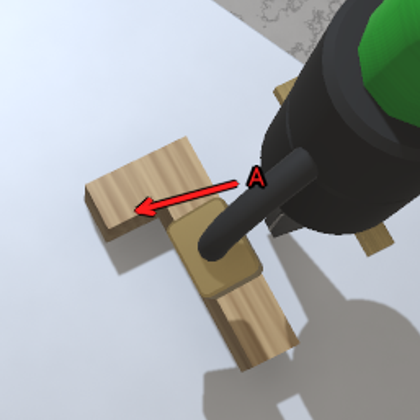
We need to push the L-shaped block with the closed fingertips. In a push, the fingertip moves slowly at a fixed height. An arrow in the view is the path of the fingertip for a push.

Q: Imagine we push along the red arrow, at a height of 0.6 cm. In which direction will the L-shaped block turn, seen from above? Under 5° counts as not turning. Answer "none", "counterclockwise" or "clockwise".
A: counterclockwise
